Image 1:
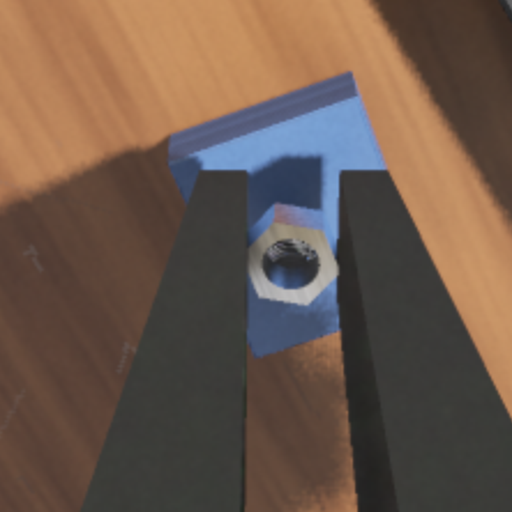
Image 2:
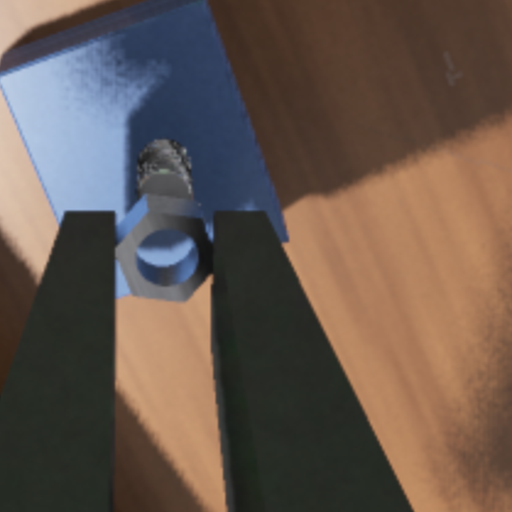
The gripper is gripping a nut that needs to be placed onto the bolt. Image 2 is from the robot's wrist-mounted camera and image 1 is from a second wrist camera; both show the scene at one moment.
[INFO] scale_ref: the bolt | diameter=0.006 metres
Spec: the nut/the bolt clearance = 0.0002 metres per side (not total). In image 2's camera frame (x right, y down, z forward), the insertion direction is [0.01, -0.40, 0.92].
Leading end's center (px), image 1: [292, 242]
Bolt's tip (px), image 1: [290, 275]
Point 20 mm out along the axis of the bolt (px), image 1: [297, 370]
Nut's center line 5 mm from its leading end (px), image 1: [290, 263]
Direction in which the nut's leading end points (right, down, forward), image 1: [0.05, -0.44, 0.90]
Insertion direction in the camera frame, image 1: [-0.01, -0.44, 0.90]
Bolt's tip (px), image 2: [164, 196]
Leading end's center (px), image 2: [163, 238]
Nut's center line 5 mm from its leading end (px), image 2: [166, 257]
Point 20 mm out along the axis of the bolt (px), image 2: [166, 277]
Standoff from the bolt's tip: 0.5 mm
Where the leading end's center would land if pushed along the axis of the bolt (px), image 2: [163, 236]
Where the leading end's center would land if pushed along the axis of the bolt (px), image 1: [291, 241]
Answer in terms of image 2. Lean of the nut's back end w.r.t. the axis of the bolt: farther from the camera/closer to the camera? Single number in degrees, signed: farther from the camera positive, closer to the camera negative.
0
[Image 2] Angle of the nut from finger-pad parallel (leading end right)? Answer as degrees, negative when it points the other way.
-3
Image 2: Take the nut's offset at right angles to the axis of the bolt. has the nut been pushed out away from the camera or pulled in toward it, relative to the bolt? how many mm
pushed out away from the camera, 4.5 mm
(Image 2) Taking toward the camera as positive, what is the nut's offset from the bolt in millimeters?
-4.5 mm
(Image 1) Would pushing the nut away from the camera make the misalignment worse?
No
